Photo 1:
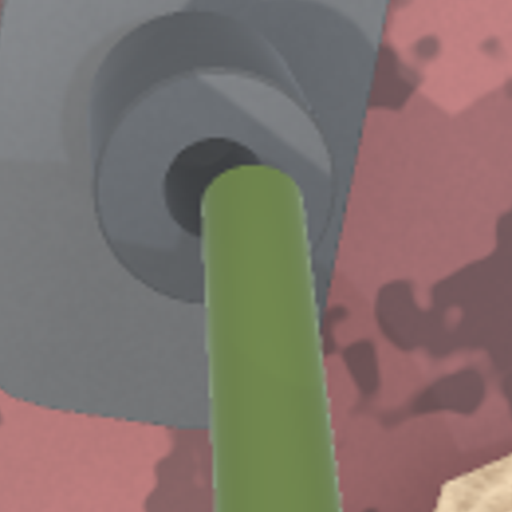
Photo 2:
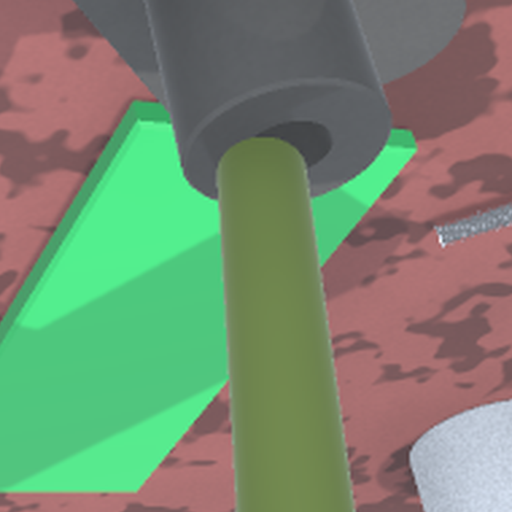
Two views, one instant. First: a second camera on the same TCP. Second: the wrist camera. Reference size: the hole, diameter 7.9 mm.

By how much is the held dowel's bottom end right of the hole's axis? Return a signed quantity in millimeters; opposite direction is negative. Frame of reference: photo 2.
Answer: -3

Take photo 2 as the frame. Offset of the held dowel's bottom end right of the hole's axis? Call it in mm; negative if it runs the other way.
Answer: -3

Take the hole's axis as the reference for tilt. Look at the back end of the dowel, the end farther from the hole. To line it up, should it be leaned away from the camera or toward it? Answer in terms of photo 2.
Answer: Away

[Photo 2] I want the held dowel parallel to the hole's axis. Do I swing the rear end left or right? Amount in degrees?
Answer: right, 5.4°

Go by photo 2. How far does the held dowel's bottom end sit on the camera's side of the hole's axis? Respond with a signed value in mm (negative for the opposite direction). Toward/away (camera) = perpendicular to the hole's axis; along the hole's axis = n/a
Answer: 0
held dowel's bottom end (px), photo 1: (252,205)
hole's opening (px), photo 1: (215,188)
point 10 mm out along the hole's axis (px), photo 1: (229,233)
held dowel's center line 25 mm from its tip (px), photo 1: (274,465)
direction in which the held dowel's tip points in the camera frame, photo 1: [0.00, -0.47, 0.88]
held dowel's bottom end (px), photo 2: (261,173)
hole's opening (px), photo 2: (288,148)
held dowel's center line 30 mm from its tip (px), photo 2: (289,451)
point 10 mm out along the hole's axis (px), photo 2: (316,250)
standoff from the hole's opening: 1 mm
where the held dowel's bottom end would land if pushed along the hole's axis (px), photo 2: (257,158)
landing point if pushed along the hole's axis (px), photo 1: (249,199)

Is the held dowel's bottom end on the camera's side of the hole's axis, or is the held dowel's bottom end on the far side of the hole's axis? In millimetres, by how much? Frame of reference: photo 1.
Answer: far side, 2 mm

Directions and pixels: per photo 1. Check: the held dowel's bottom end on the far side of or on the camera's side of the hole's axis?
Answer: far side

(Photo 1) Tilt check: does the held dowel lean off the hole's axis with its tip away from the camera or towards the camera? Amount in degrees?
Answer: towards, 18.7°

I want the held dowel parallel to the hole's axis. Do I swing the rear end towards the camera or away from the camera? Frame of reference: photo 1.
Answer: towards
